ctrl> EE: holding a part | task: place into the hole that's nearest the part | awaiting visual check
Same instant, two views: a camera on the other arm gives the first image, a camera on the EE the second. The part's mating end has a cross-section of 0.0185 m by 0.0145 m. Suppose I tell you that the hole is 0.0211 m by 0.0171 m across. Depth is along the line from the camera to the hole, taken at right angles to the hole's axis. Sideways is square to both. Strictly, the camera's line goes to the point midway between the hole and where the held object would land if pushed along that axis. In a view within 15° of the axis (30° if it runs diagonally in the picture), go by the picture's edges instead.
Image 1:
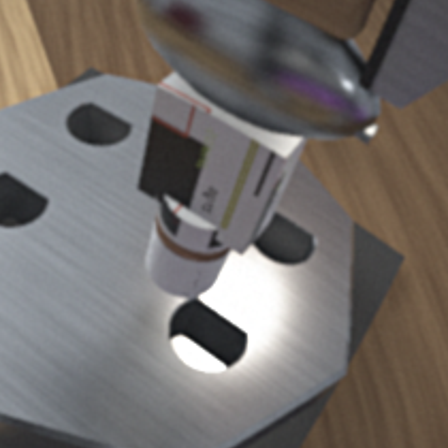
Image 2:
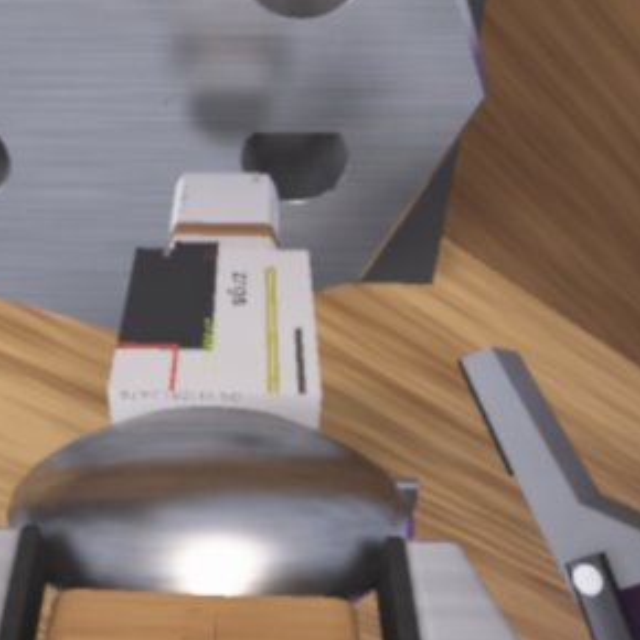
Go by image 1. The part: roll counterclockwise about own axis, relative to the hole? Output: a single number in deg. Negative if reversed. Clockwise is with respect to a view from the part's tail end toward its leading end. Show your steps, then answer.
Across its leading end, its midline runs from [153, 248] to [212, 287]
Matched to the hole, that would run from [153, 248] to [212, 287]
So it's rolled about 0°
Final answer: 0
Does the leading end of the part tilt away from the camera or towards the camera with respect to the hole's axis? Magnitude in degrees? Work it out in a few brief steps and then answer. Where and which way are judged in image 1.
If it were straight, the part would be seen about 35° from end-on
It's seen about 38° from end-on
Its tail end leans 38 - 35 = 3° away from the camera, so its leading end points towards the camera
Final answer: Towards, 3 deg
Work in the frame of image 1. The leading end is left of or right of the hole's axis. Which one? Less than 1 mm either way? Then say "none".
Left
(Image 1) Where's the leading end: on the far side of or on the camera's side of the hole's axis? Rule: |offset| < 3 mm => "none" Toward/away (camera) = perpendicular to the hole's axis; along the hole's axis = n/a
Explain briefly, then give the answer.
Image 1: leading end at [182, 267], hole at [209, 332]
Image 2: leading end at [226, 196], hole at [294, 160]
Let g be the gap along the axis, d the offset away from image 1's camera, and s the offset to the right in image 1
s ≈ -12.3 mm
In image 1 it looks 11.1 mm out along the axis: 0.5 g + 0.86 d + 0.07 s = 11.1
In image 2 it looks 5.4 mm out along the axis: 0.59 g - 0.8 d - 0.12 s = 5.4
Solving: g = 14.3 mm, d = 5.6 mm
Final answer: Far side
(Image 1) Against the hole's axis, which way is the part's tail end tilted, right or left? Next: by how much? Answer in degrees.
0 deg
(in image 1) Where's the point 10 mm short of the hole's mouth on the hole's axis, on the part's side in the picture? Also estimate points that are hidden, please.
[218, 313]
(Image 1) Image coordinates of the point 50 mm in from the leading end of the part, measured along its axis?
[235, 108]
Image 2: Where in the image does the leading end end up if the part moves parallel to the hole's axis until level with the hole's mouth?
[227, 150]
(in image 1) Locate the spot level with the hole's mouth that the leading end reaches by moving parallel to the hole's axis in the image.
[172, 297]
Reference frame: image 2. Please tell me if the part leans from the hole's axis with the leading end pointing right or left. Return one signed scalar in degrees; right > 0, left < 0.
0
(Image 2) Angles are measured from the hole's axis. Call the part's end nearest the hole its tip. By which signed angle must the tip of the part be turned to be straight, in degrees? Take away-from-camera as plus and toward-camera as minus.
-3°
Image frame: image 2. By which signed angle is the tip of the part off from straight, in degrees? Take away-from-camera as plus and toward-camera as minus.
+3°
